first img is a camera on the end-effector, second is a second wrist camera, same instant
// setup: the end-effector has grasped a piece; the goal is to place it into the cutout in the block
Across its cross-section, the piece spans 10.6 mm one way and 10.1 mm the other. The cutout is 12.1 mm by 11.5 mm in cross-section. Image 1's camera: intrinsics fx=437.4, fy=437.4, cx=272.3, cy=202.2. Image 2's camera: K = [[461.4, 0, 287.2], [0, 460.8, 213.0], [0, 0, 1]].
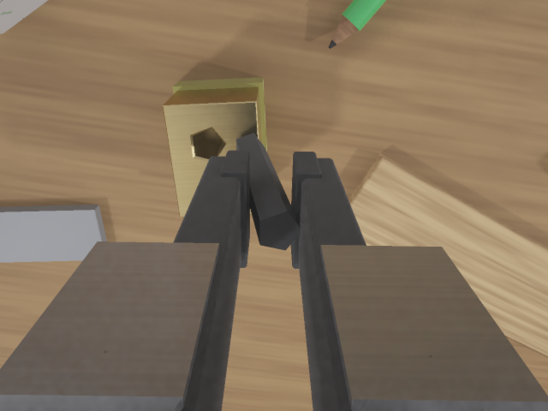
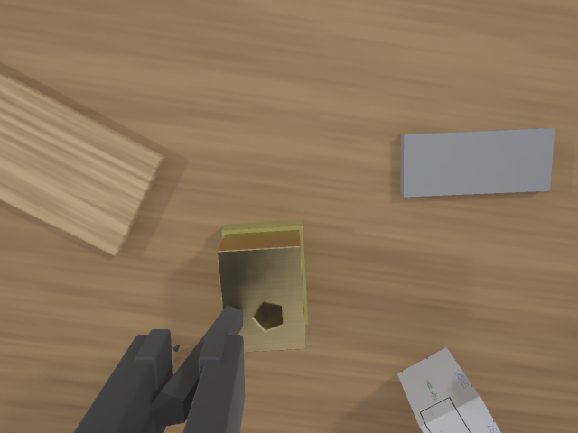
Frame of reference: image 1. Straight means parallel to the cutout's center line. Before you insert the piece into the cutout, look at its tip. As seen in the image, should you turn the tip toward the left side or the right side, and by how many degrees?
The right side, 9 degrees

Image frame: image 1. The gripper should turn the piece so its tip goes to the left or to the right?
So the tip goes to the right.
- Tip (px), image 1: (249, 147)
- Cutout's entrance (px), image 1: (207, 145)
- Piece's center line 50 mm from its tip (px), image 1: (272, 212)
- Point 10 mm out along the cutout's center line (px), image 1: (203, 155)
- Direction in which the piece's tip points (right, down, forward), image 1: [-0.16, -0.44, 0.88]
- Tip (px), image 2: (231, 317)
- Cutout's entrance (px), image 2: (269, 316)
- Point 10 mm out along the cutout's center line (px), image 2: (268, 328)
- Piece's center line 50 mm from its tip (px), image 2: (182, 389)
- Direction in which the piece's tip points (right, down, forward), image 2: [0.17, -0.19, 0.97]
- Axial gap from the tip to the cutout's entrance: 1.1 mm
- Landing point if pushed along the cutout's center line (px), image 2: (232, 316)
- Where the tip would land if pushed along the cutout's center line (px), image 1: (249, 146)
